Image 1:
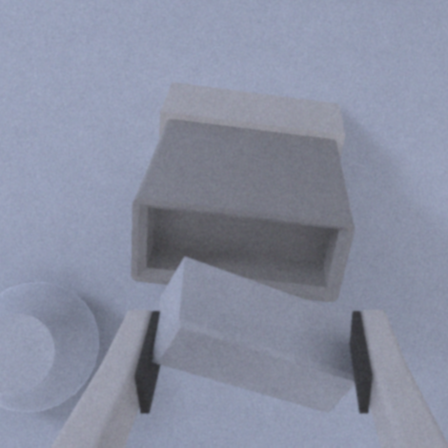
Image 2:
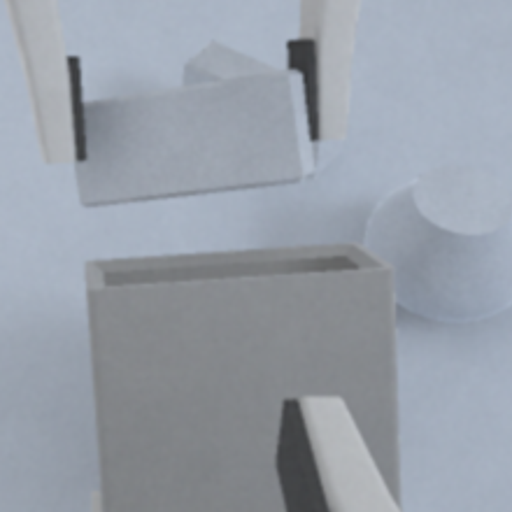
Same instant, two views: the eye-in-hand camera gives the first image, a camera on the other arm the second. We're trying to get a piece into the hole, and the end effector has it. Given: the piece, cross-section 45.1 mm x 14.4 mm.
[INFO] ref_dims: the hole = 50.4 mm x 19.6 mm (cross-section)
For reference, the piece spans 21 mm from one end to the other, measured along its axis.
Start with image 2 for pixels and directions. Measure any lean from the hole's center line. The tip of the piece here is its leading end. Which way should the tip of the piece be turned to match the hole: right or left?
Left
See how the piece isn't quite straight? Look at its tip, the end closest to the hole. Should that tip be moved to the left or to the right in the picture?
Left
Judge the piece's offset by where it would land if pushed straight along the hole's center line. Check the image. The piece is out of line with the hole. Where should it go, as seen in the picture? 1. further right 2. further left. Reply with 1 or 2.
1
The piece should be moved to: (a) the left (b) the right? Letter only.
b
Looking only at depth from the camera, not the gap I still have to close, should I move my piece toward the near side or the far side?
Toward the near side.
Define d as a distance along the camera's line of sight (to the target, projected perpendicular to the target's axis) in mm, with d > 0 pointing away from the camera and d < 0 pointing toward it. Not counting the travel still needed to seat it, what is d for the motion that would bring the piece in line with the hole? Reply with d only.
-3.8
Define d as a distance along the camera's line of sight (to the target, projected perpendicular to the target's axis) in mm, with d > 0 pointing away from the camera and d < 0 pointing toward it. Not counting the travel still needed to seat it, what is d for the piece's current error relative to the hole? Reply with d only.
3.8
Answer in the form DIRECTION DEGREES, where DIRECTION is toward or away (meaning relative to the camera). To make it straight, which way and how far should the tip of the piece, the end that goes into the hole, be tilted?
away 4
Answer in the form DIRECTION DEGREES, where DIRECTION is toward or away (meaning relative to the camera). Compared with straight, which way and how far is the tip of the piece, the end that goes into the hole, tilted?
toward 4
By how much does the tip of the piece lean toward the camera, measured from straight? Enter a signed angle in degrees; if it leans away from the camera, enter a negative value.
4°
